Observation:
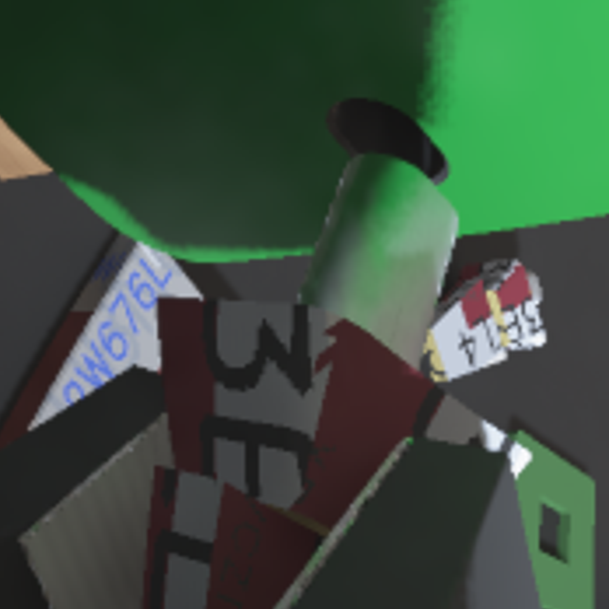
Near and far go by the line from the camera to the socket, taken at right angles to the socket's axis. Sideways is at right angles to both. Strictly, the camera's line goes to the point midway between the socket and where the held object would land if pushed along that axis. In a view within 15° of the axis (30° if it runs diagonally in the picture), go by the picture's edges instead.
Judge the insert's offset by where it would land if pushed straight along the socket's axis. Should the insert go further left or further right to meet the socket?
left
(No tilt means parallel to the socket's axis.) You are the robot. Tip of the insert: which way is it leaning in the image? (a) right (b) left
a
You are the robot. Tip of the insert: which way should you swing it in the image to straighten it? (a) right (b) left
b
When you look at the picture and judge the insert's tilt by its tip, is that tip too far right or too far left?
The tip is too far right.
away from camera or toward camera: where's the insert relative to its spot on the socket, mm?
toward camera, 3.0 mm
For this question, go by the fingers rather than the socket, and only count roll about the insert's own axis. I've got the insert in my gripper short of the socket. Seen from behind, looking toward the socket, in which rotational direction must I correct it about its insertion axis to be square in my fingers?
Clockwise
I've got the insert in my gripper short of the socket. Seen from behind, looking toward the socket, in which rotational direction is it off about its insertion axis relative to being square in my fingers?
Counter-clockwise
